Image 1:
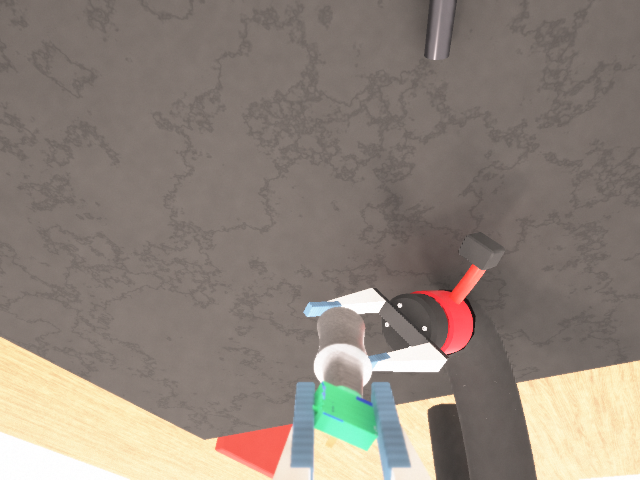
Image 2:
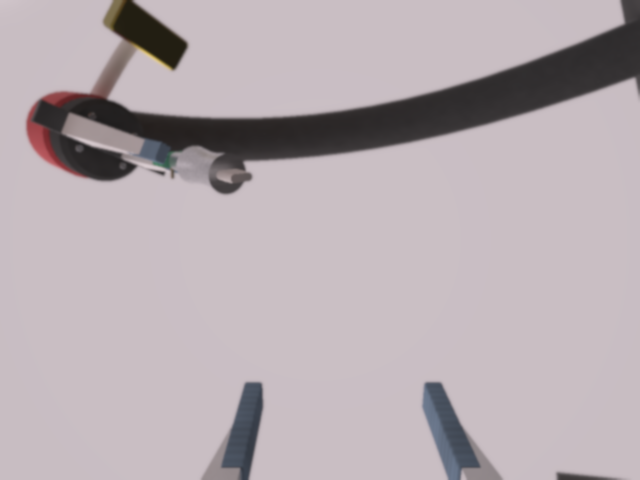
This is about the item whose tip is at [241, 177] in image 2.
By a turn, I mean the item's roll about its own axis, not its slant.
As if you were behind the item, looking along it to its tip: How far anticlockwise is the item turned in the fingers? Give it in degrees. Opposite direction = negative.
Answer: -26.8
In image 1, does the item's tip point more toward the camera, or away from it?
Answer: Away
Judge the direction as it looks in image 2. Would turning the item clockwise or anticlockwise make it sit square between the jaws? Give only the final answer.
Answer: Clockwise
